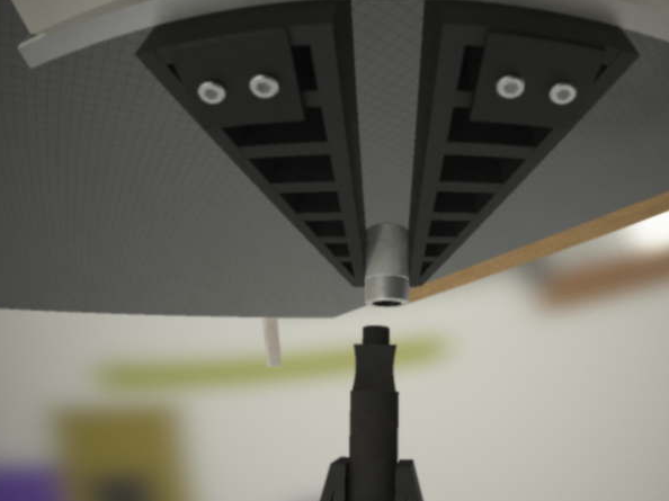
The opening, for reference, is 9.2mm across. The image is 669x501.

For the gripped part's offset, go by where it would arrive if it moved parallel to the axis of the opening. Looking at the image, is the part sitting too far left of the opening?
Yes
